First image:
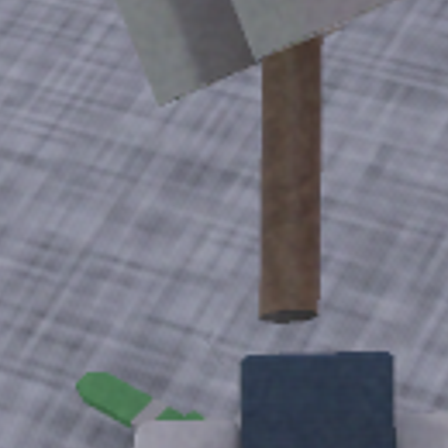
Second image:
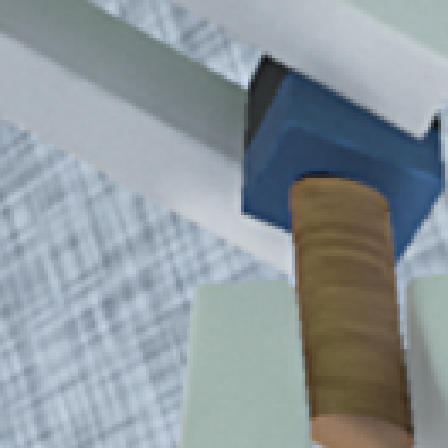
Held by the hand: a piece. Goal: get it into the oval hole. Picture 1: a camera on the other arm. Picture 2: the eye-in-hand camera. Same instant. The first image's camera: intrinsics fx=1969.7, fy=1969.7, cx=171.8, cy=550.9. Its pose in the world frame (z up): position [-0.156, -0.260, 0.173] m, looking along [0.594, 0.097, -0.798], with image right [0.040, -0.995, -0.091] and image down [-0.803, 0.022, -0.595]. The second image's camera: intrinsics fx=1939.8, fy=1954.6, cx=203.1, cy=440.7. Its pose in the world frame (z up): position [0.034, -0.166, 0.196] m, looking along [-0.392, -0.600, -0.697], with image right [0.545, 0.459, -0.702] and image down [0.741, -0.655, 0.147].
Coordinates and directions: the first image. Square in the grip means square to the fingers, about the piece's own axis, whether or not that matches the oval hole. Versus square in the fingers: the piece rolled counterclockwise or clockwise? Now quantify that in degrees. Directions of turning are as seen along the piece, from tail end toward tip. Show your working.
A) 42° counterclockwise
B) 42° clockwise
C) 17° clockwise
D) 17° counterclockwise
Across its tip, its midline runs from (260, 315) to (316, 317)
Square in the fingers, that would run from (263, 314) to (313, 318)
So it's rolled about 17° clockwise
So: C
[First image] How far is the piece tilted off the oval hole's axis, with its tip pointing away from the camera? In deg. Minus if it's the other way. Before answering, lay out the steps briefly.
Tip at (288, 316)
20 mm back along its center line: (292, 66)
If it were straight, that would be at (282, 62)
The difference has a component of 3.2 px away from the camera
At about 2.14 px/mm, that's 3.2 / 2.14 = 1.5 mm
Its tail end leans asin(1.5 / 20) = 4° that way, so its tip points towards the camera
So: -4
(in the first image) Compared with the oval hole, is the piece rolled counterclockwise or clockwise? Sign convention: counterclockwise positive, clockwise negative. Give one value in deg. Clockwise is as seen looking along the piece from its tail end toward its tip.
8
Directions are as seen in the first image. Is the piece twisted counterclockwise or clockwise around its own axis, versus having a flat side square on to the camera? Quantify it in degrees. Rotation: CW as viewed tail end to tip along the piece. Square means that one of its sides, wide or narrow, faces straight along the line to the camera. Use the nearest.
10° counterclockwise
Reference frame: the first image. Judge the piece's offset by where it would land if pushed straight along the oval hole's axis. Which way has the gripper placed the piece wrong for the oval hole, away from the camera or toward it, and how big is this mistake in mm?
Toward the camera, 1.3 mm.
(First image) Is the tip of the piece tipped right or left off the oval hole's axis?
left
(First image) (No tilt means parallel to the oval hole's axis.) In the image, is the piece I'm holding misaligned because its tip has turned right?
No
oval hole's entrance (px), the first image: (312, 355)
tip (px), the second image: (339, 198)
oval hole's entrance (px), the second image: (342, 200)
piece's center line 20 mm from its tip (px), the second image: (351, 343)
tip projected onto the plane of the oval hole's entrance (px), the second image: (339, 180)
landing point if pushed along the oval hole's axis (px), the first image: (289, 355)
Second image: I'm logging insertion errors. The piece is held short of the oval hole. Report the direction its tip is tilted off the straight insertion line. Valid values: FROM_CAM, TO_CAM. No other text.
TO_CAM
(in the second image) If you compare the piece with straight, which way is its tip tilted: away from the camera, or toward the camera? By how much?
Toward the camera, 4 degrees
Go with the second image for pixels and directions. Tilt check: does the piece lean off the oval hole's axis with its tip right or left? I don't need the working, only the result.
left
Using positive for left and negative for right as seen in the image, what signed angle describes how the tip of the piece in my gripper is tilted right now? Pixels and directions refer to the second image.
3°
